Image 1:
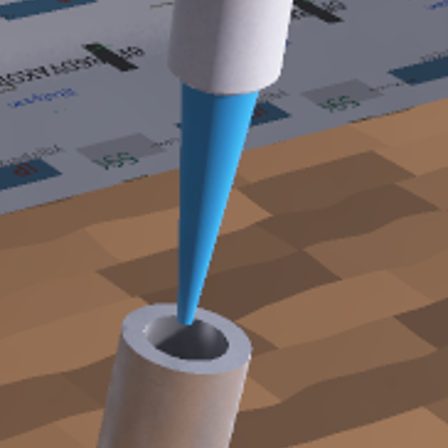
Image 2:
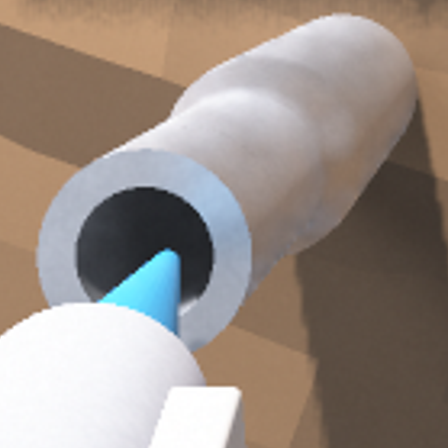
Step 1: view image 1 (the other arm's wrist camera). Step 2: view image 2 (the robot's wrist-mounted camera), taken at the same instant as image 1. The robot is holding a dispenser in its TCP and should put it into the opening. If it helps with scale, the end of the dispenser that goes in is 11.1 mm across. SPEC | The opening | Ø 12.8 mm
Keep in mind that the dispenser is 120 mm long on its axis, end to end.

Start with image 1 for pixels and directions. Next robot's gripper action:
Tilt the dispenser's back end 3° right and 6° away from the camera, pivoting on its tip. Shift the dispenser 1 mm right and 3 mm away from the camera. Then slide it straight in.

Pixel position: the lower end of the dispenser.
(184, 320)

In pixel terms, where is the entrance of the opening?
(186, 338)

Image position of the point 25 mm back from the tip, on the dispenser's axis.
(205, 183)

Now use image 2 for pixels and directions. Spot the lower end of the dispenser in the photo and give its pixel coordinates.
(167, 262)

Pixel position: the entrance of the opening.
(144, 256)

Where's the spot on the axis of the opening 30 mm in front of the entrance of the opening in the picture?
(44, 340)

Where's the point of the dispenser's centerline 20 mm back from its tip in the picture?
(138, 321)

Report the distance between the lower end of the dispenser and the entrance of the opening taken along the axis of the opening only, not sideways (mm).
5

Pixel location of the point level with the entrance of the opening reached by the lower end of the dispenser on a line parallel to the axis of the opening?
(179, 251)

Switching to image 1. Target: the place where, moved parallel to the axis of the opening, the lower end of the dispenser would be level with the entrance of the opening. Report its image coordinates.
(178, 347)
